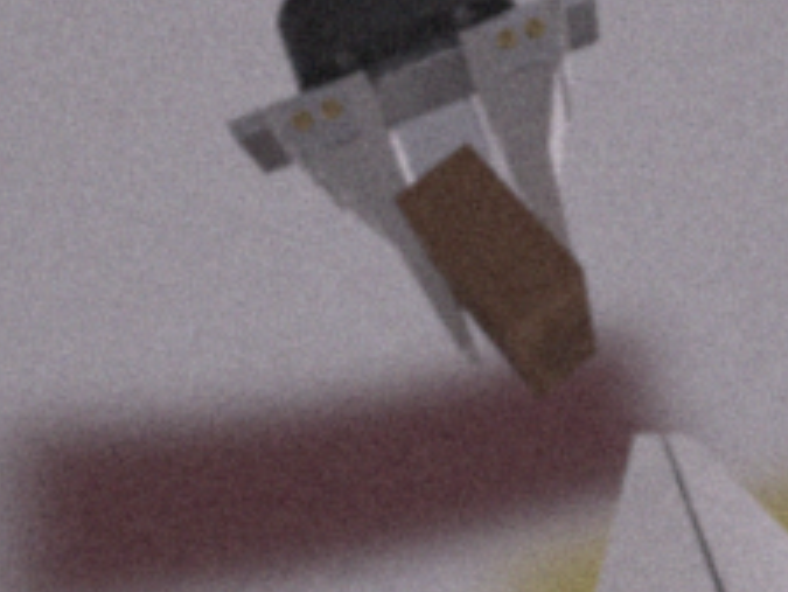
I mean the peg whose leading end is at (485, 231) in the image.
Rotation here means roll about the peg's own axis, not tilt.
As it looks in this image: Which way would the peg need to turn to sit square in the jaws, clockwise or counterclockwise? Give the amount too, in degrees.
Clockwise, 18°
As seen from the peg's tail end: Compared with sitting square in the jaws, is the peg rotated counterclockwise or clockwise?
Clockwise
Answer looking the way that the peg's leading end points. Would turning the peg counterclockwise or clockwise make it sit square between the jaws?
Counterclockwise
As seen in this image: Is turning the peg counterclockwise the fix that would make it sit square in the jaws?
No
